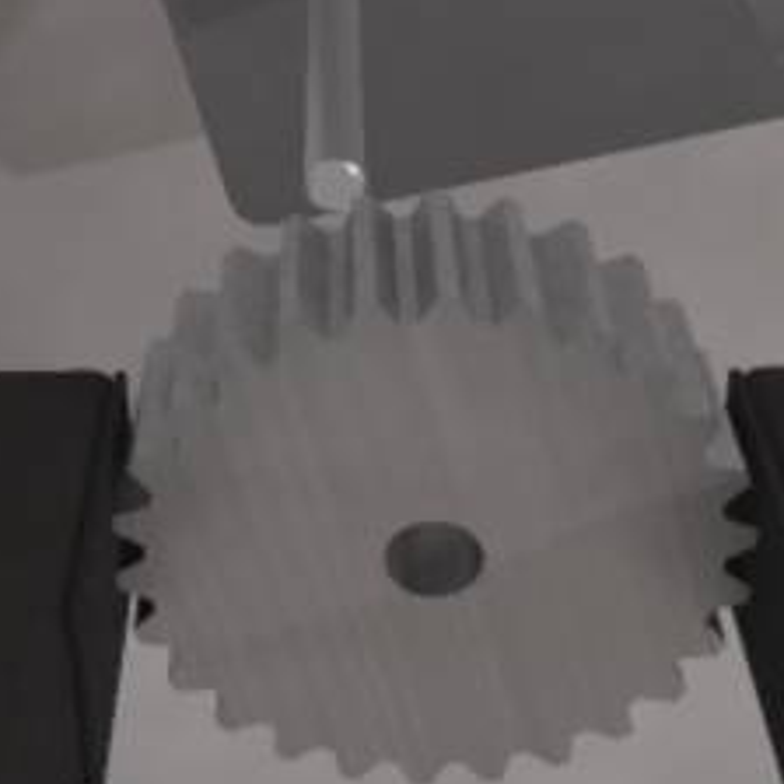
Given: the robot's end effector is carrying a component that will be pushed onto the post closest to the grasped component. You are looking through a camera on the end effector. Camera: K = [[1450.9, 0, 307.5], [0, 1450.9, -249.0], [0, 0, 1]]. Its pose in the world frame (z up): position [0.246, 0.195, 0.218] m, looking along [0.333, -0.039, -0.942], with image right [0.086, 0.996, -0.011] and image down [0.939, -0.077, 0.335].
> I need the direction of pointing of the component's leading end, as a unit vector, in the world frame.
[0.00, 0.00, -1.00]

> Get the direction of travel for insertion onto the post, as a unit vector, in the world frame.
[0.00, 0.00, -1.00]

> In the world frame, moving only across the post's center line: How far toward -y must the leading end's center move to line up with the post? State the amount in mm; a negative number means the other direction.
6.3

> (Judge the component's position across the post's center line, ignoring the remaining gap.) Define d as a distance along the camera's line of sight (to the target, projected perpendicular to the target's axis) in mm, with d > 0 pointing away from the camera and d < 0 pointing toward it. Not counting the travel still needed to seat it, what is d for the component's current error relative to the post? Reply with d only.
-4.9

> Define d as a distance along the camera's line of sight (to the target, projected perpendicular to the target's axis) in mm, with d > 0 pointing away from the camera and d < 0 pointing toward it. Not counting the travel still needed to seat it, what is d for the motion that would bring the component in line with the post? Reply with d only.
4.9
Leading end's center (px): (423, 434)
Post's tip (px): (335, 188)
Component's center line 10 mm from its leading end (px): (433, 558)
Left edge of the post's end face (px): (309, 189)
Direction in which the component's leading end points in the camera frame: [0.01, -0.33, 0.94]
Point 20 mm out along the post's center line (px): (336, 343)

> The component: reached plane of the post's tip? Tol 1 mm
No
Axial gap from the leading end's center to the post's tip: 34.5 mm
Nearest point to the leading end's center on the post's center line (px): (338, 491)
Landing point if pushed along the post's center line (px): (399, 141)
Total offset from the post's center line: 7.9 mm
